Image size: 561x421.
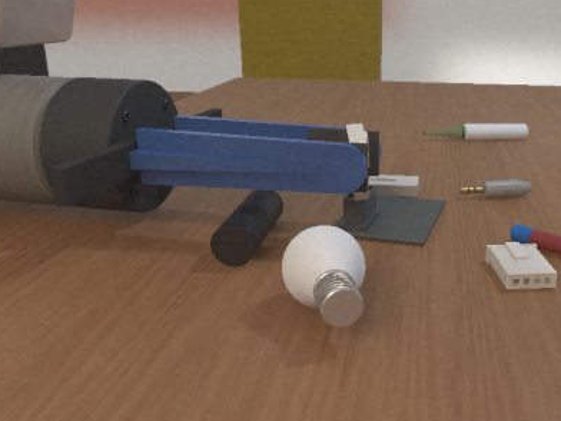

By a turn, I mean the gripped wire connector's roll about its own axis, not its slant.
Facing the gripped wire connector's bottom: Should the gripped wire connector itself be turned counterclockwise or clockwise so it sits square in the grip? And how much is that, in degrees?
counterclockwise, 18.3 deg
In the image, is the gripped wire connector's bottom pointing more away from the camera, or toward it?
away
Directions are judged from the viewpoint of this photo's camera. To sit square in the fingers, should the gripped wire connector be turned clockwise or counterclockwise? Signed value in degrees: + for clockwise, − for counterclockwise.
18.3
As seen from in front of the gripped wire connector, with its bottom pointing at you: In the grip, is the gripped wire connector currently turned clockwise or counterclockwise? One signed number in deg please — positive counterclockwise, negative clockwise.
-18.3
